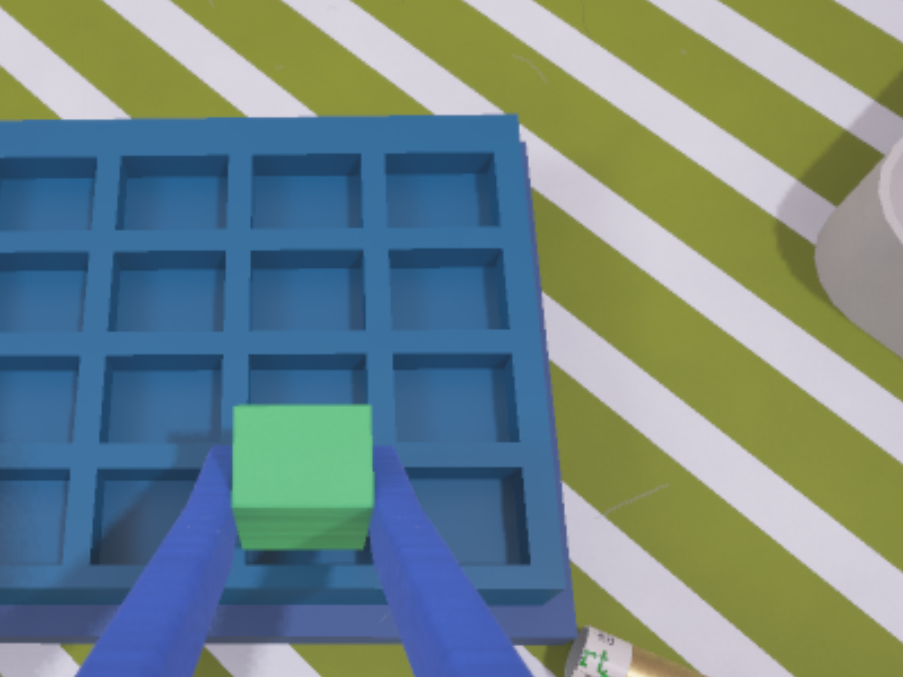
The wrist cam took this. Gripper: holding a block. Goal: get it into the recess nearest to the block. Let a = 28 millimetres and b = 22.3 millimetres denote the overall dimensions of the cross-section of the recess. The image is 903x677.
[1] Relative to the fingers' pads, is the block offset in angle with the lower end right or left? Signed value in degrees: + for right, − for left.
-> 0

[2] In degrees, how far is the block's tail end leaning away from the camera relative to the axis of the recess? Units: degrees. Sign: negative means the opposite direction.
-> 0

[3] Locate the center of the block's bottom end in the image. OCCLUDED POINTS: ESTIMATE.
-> (302, 505)

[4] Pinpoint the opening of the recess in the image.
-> (308, 515)

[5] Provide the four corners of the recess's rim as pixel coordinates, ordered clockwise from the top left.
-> (246, 467), (370, 467), (373, 565), (244, 565)

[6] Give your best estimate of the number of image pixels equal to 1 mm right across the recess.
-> 4.5

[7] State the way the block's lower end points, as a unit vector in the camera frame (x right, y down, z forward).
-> [0.03, 0.35, 0.94]

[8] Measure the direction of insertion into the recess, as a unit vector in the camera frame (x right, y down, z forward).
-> [0.03, 0.35, 0.94]

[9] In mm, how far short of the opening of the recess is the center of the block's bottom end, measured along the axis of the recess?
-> 10.9 mm

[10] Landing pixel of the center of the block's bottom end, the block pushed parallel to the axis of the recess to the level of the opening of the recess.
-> (302, 518)

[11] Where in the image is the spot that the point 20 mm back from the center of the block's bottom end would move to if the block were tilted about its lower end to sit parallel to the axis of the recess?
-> (302, 476)

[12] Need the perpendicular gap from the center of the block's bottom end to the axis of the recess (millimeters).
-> 1.5
